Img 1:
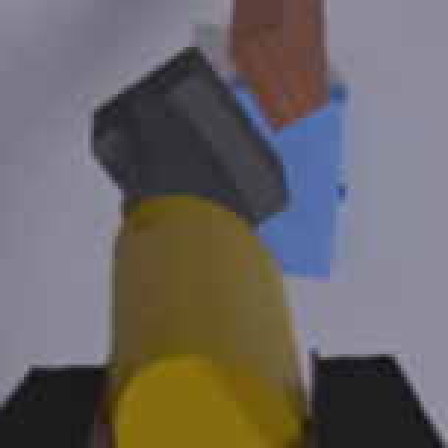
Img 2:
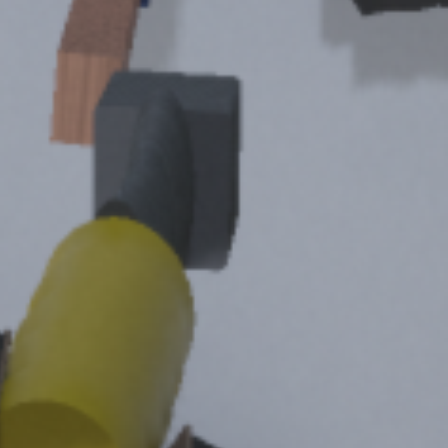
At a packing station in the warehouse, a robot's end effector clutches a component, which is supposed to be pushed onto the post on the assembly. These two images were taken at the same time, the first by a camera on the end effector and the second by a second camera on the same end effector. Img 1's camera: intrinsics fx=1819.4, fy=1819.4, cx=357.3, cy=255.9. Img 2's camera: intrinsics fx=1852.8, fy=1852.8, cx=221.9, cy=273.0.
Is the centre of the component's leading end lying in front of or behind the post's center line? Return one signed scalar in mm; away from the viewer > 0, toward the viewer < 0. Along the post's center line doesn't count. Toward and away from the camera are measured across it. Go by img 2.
0.6
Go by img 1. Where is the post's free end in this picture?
[278, 80]
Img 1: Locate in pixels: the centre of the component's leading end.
[188, 139]
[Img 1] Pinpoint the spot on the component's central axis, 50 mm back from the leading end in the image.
[202, 304]
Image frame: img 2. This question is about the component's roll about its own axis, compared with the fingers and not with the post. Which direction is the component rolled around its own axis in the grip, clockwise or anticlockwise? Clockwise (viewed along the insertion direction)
Anticlockwise
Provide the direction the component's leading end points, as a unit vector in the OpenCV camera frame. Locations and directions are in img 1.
[-0.11, -0.39, 0.91]
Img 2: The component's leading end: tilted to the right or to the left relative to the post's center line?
Right
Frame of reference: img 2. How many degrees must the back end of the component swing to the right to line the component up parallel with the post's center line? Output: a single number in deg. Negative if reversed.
5
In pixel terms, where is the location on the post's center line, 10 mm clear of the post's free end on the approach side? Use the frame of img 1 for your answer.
[277, 108]
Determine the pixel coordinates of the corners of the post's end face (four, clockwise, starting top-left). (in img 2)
[57, 51], [122, 59], [113, 149], [49, 141]
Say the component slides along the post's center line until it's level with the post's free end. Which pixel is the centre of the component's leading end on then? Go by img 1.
[192, 112]
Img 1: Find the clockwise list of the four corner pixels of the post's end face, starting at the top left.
[227, 54], [283, 25], [328, 105], [273, 133]
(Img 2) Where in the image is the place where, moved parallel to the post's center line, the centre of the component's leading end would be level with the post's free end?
[178, 121]
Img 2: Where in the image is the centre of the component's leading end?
[175, 149]
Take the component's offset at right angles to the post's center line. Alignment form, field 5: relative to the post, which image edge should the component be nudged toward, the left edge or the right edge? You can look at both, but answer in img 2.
Left edge
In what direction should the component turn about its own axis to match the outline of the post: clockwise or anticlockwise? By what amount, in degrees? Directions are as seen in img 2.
Clockwise, 5°
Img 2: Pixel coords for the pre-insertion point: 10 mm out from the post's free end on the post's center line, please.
[79, 130]
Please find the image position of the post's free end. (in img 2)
[85, 100]
